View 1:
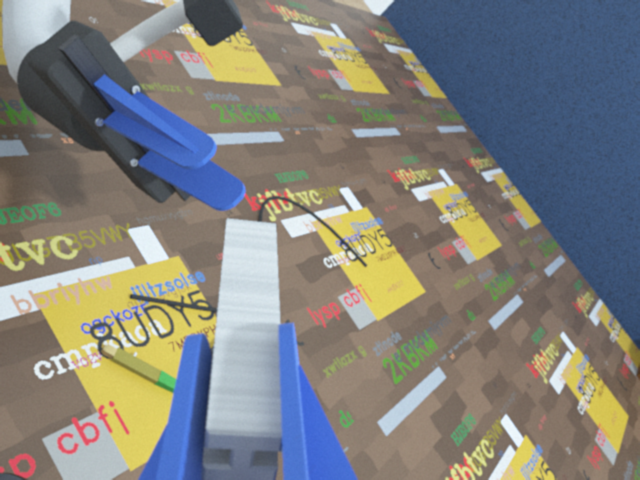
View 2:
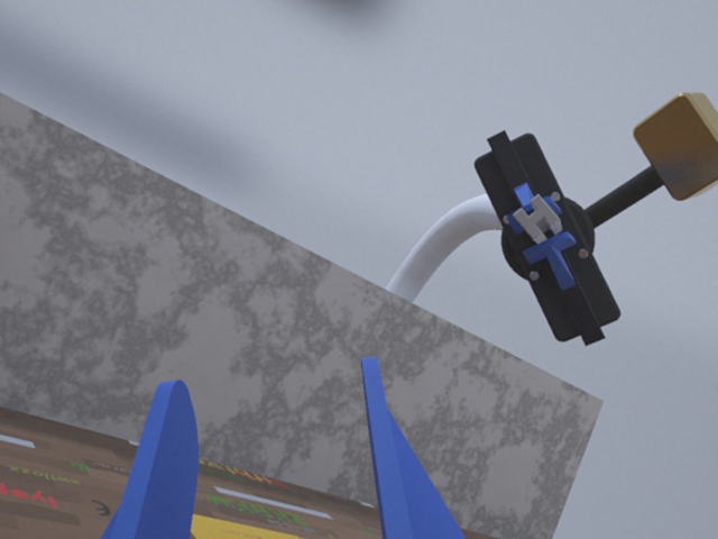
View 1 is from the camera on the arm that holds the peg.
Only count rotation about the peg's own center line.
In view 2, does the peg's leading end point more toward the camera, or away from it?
Toward

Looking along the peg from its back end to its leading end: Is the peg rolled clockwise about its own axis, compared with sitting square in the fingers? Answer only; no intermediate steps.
Yes

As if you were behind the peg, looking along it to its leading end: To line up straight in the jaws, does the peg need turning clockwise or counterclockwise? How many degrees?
14° counterclockwise
